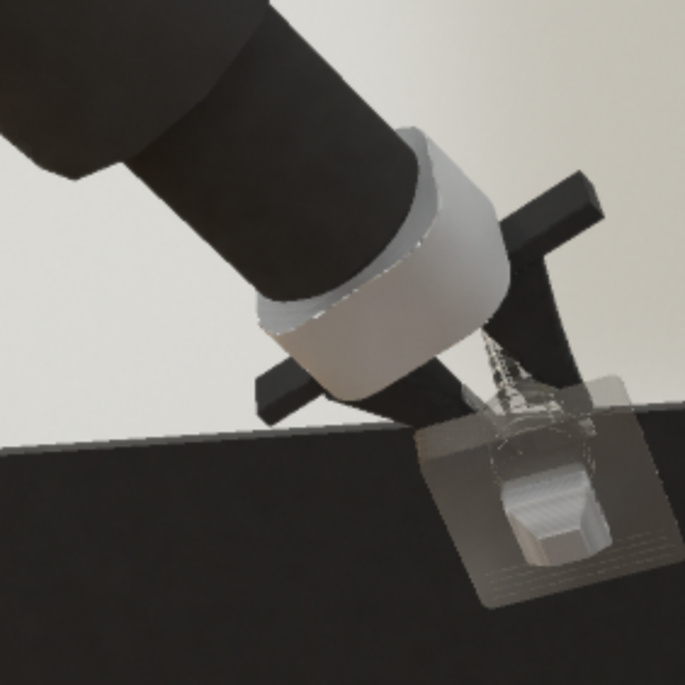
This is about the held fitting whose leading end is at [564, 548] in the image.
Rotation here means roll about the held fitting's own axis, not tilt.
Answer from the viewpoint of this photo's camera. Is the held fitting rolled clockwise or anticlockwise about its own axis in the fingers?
clockwise
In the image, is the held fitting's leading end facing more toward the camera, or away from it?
toward
